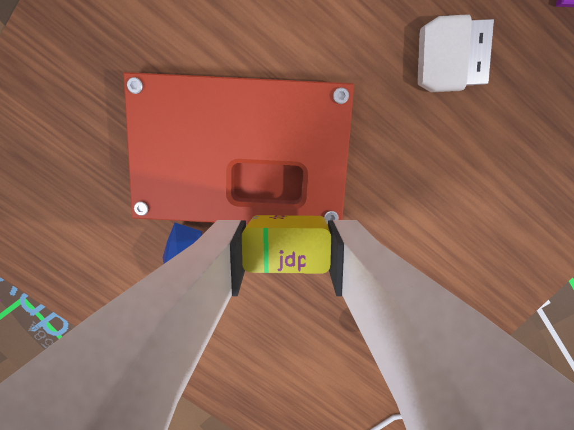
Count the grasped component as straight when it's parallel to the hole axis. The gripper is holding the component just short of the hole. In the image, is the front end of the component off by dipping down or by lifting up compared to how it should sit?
down
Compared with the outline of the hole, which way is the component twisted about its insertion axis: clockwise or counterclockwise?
It's twisted counterclockwise.
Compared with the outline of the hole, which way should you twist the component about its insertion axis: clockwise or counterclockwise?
Twist it clockwise.
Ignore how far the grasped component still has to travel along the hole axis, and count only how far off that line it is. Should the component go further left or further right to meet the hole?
left
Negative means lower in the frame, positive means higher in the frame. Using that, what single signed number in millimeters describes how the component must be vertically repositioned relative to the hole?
+19 mm
